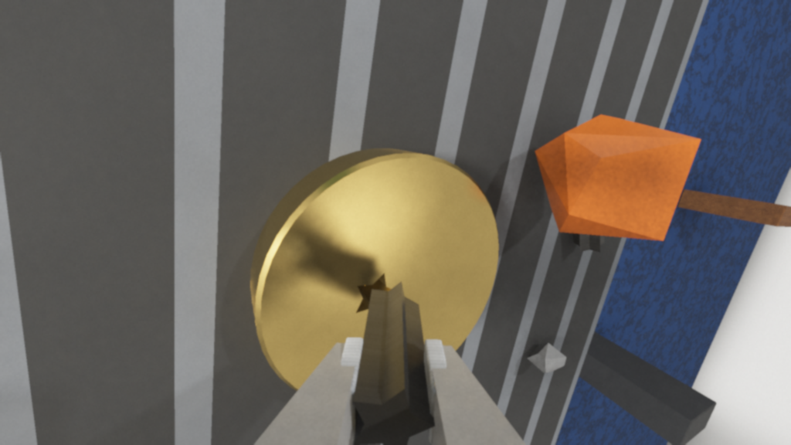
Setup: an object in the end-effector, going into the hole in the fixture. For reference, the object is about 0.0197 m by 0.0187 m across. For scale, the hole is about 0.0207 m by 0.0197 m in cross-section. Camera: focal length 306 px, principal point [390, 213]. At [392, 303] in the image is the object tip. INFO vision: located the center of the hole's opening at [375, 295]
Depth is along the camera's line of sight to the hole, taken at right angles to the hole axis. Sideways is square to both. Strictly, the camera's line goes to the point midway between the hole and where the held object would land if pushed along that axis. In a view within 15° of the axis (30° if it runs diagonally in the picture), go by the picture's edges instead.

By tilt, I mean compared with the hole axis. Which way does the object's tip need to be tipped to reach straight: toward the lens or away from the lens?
Toward the lens, by 21°.

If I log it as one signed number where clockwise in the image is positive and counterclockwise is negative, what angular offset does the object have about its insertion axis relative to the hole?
-3°

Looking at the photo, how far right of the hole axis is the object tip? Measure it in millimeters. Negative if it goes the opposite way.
3.2

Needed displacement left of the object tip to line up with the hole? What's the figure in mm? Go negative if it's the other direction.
3.2

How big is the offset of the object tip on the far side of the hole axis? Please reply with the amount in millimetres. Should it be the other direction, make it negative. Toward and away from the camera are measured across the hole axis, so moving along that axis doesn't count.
-0.5

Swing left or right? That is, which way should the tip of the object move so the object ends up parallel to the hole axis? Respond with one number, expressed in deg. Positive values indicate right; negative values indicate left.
-21

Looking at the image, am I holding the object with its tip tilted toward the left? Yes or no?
No
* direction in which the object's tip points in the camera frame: [0.02, -0.23, 0.97]
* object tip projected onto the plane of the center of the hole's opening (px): [380, 290]
